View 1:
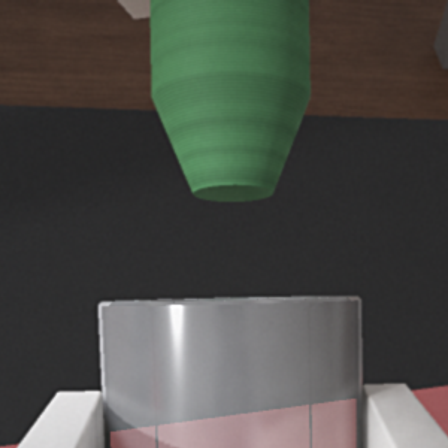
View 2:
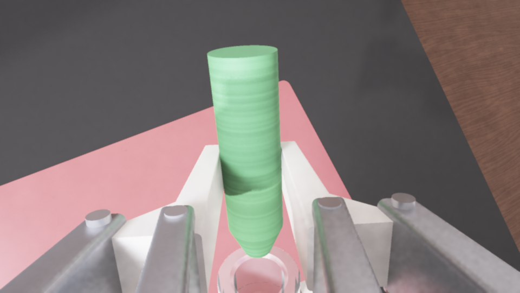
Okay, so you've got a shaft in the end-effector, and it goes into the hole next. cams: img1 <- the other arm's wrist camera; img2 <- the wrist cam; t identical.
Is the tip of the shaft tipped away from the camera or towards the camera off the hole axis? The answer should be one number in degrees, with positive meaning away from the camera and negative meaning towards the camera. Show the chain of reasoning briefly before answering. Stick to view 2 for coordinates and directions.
Tip at [257, 248]
50 mm back along its center line: [248, 129]
If it were straight, that would be at [253, 136]
The difference has a component of 7.9 px away from the camera
At about 1.53 px/mm, that's 7.9 / 1.53 = 5.2 mm
Its back end leans asin(5.2 / 50) = 6° that way, so its tip points towards the camera
=> -6

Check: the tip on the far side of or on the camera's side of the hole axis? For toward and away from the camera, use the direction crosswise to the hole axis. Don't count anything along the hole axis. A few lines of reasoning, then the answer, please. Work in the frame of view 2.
View 2: tip at [257, 248], hole at [258, 275]
View 1: tip at [233, 193], hole at [230, 299]
Let g be the gap along the axis, d the offset away from view 2's camera, and s the offset to the right in view 2
s ≈ 0.0 mm
In view 2 it looks 9.9 mm out along the axis: 0.61 g + 0.79 d = 9.9
In view 1 it looks 13.6 mm out along the axis: 1.0 g + 0.01 d = 13.6
Solving: g = 13.6 mm, d = 2.0 mm
=> Far side

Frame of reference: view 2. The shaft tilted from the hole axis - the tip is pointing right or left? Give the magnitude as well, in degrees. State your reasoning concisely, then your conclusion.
Tip at [257, 248]
50 mm back along its center line: [248, 129]
If it were straight, that would be at [253, 136]
The difference has a component of 4.6 px left
At about 3.16 px/mm, that's 4.6 / 3.16 = 1.5 mm
Its back end leans asin(1.5 / 50) = 2° that way, so its tip points right
=> Right, 2°
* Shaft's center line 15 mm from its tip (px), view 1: [231, 77]
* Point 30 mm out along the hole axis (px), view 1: [224, 58]
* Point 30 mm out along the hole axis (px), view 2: [256, 220]
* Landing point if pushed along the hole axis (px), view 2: [258, 271]
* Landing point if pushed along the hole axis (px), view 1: [235, 298]
